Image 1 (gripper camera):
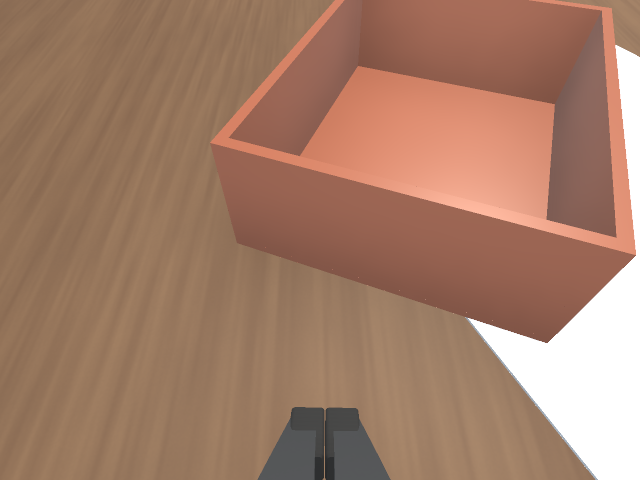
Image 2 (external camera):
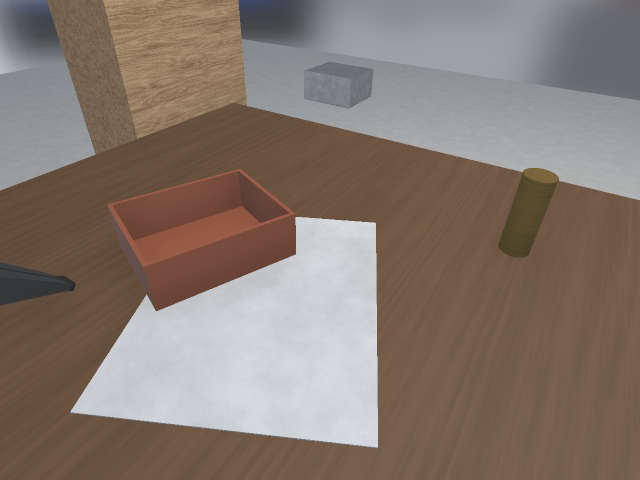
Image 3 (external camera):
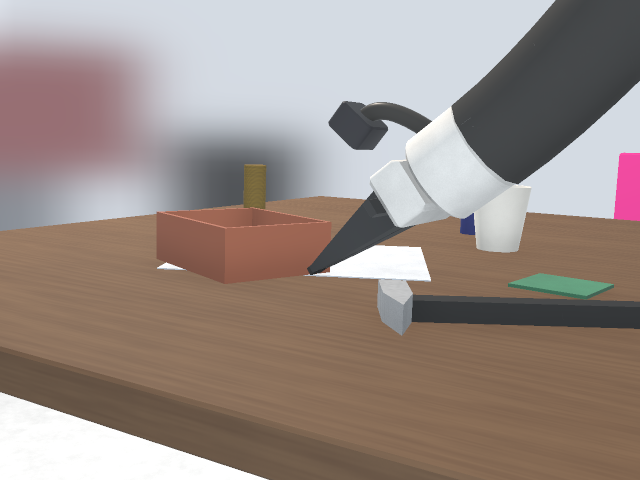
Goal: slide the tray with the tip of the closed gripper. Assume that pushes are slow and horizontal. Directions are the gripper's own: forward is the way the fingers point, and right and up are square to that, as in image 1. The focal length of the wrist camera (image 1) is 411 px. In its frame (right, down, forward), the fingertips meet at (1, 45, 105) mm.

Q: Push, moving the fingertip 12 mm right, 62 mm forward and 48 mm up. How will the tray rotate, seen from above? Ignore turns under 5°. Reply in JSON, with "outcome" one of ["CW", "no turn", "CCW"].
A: {"outcome": "CW"}

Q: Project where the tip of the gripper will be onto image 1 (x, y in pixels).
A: (358, 198)

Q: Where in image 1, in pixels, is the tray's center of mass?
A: (430, 133)

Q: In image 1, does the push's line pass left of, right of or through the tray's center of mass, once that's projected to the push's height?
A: Left of it
